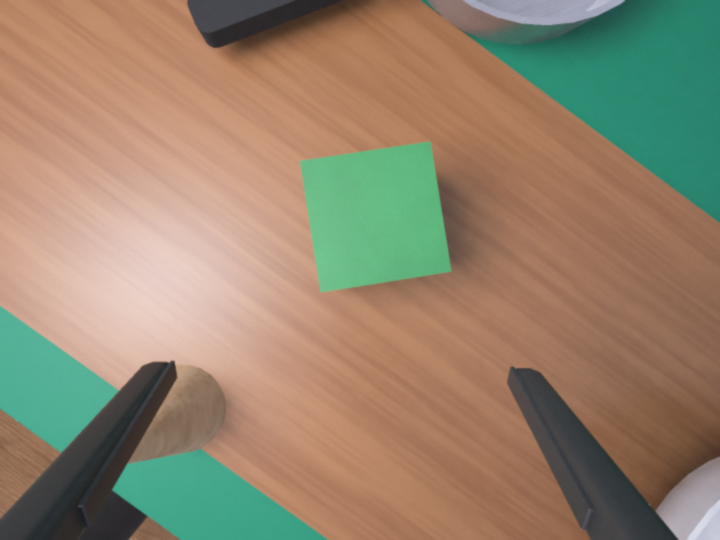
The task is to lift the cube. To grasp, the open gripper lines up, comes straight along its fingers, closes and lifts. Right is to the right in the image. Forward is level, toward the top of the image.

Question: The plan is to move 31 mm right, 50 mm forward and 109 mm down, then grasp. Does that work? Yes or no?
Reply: No
